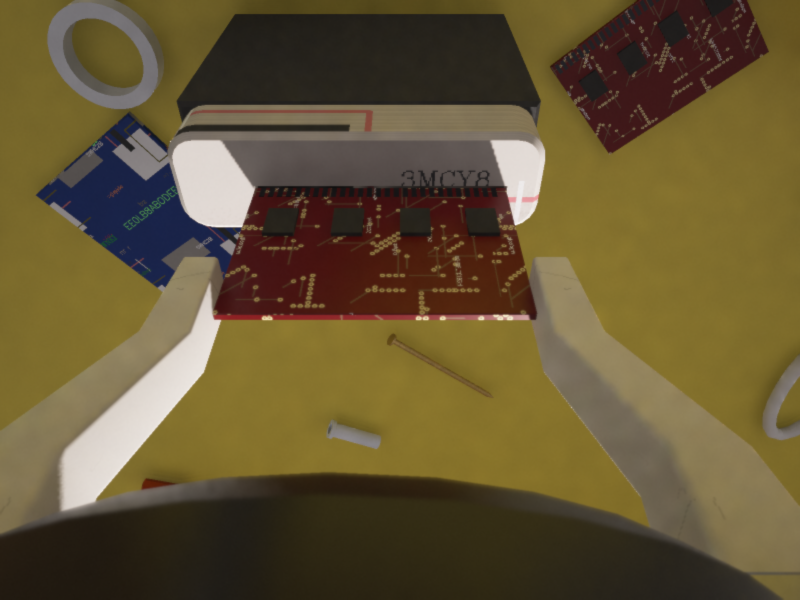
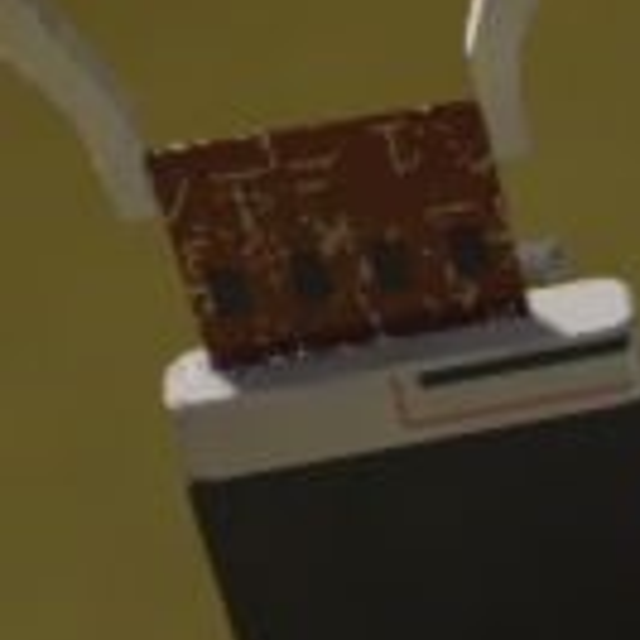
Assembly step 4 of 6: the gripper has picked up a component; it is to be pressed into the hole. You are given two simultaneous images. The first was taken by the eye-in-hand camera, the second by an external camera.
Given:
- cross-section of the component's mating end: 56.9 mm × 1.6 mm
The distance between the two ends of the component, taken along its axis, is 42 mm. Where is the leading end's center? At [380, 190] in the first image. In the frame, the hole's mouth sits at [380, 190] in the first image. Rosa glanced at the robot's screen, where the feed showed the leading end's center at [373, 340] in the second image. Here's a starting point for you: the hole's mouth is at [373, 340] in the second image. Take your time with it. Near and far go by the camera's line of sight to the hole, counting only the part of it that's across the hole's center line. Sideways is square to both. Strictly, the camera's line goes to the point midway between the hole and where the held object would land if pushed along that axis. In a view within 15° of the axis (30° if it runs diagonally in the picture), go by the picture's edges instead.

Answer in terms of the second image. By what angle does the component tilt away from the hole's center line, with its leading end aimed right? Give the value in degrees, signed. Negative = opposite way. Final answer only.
0

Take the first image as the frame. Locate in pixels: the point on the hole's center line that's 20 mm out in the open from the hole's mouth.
[378, 242]

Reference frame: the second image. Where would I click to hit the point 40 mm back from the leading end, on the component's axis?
[316, 135]

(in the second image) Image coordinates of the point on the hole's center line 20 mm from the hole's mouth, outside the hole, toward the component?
[346, 240]

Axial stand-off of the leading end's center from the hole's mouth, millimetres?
0.2 mm

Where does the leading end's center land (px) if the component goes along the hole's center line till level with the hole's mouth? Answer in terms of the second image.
[373, 341]

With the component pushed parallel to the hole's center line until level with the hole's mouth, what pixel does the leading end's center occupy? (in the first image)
[380, 190]

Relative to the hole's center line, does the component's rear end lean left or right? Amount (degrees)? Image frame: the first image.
0 degrees
